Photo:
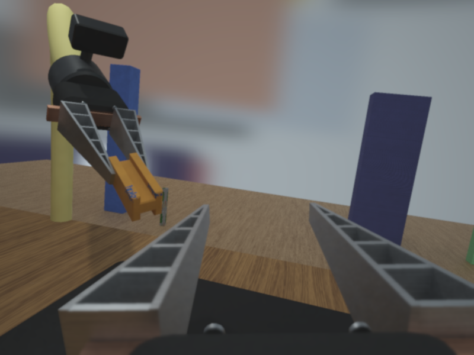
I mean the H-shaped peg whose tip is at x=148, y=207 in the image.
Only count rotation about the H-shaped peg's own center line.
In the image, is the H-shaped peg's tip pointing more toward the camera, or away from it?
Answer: toward

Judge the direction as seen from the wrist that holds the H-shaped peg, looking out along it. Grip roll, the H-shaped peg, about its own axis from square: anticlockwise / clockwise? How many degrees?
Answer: clockwise, 13 degrees

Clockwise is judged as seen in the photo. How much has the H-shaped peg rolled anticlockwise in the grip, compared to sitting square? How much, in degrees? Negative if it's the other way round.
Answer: 13

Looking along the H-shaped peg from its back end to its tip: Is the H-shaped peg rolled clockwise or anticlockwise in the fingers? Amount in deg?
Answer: clockwise, 13 degrees
